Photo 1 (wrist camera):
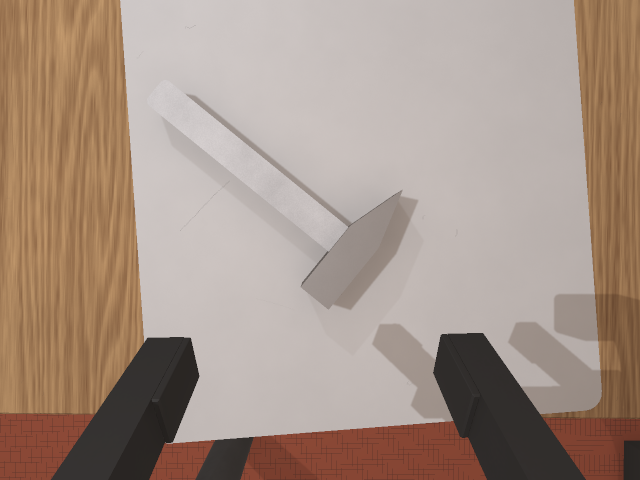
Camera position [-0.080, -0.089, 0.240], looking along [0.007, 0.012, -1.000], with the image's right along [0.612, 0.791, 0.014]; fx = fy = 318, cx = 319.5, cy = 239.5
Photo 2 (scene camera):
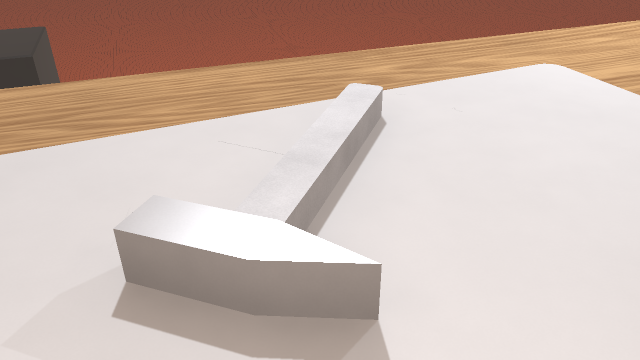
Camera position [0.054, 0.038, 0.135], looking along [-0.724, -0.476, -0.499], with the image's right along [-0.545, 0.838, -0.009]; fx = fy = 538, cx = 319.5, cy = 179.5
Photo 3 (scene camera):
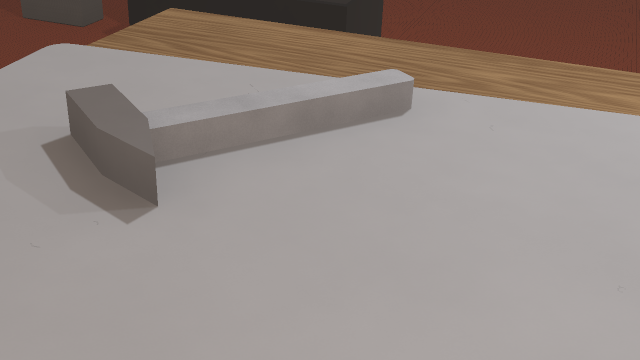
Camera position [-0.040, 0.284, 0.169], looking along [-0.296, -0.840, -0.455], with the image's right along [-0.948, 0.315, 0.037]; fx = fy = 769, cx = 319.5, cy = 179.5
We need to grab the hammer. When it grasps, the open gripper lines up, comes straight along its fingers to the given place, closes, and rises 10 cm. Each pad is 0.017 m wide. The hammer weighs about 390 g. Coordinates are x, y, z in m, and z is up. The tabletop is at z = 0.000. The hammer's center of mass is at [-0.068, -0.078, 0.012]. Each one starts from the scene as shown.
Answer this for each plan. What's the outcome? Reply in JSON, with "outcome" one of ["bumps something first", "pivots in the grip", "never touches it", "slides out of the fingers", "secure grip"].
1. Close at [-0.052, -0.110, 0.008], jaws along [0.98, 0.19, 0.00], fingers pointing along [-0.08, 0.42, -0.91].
{"outcome": "secure grip"}
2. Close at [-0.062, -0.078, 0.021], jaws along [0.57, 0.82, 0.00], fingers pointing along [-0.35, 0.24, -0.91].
{"outcome": "slides out of the fingers"}
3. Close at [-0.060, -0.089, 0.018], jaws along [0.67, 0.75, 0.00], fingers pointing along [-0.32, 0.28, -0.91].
{"outcome": "secure grip"}
